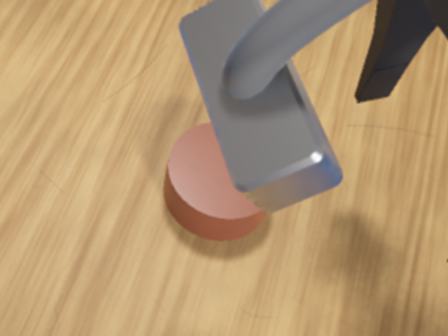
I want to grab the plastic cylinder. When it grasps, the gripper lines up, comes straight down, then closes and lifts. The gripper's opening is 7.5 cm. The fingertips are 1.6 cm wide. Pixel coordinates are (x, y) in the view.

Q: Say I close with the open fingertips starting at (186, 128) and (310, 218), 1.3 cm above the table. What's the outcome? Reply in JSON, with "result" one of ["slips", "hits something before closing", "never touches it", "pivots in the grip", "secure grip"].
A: {"result": "secure grip"}
